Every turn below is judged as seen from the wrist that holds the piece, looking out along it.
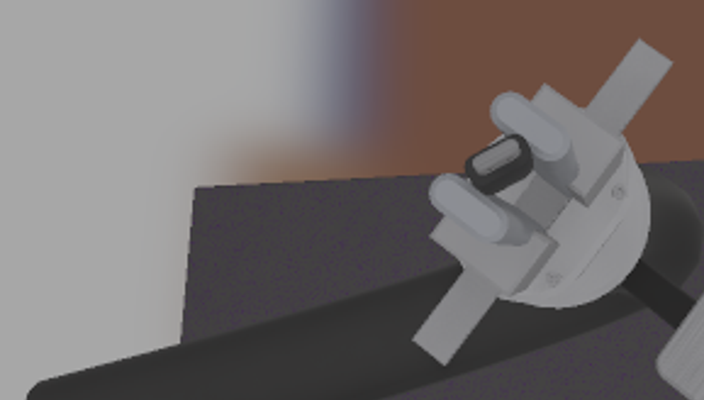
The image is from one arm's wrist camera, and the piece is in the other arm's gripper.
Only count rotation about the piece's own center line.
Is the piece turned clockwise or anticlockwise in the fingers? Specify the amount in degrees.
25° anticlockwise

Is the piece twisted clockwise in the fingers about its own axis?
No

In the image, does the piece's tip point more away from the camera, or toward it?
Toward
